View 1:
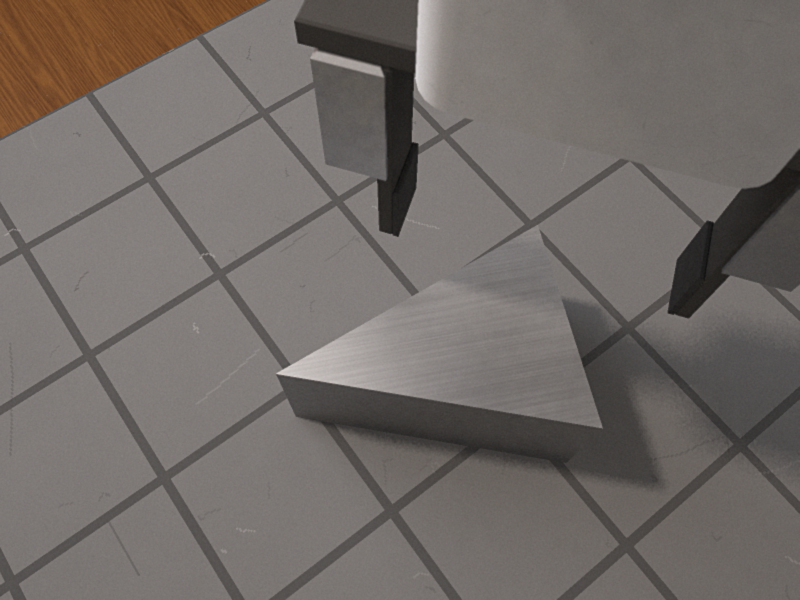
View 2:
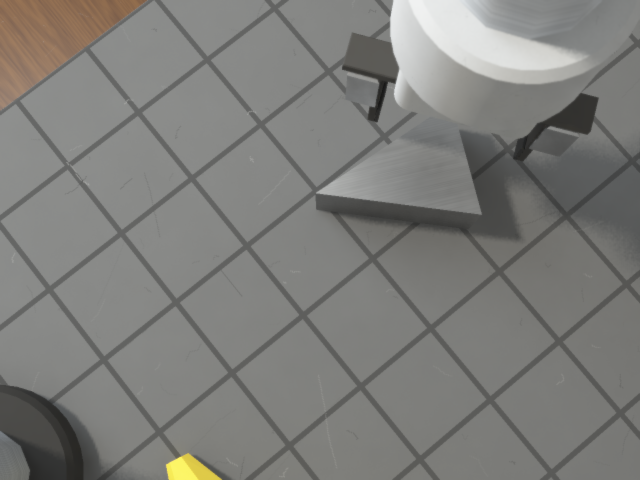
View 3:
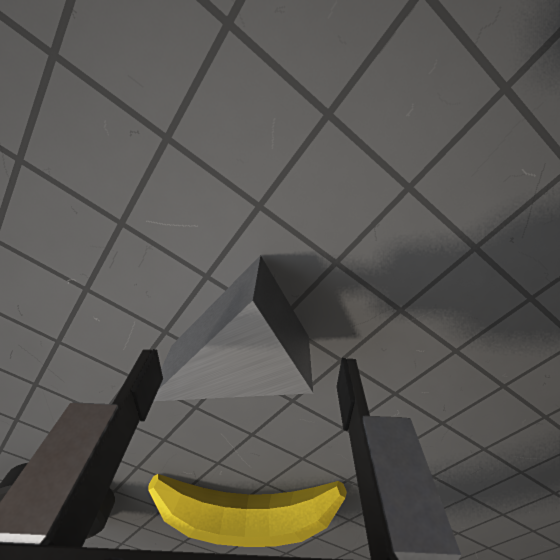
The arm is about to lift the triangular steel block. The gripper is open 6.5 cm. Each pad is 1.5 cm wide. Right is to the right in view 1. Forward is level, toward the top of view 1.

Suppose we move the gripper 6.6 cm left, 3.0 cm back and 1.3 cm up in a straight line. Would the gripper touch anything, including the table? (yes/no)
no
